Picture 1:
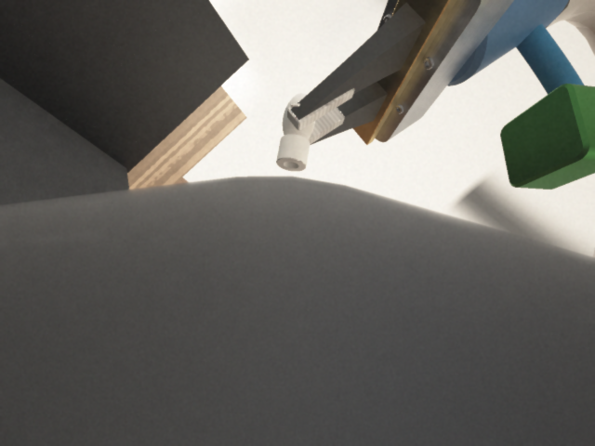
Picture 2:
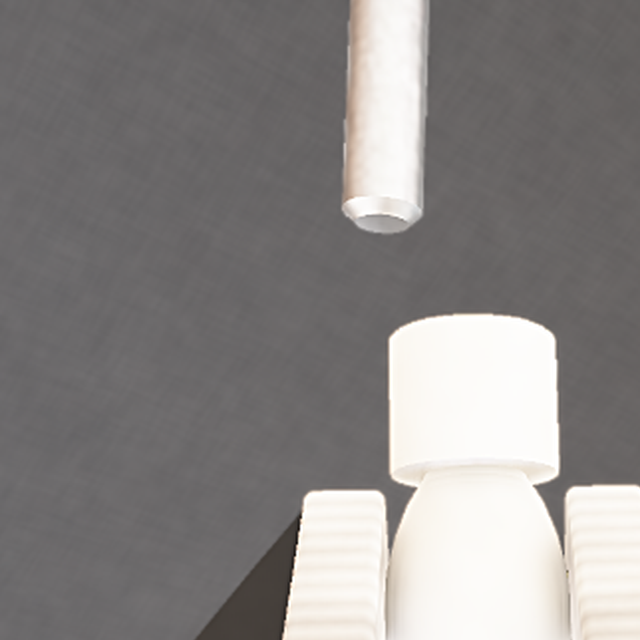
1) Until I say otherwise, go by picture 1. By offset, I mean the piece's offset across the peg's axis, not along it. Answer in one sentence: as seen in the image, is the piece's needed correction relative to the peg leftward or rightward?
Its needed correction is rightward.

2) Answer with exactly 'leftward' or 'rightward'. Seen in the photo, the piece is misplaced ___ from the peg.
leftward

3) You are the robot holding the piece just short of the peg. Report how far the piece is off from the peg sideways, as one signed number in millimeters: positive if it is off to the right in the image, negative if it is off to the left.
-3.5 mm

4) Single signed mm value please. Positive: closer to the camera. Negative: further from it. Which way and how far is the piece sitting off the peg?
7.7

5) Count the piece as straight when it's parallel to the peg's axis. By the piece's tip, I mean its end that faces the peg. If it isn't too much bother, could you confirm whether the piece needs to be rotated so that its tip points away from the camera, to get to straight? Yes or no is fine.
No
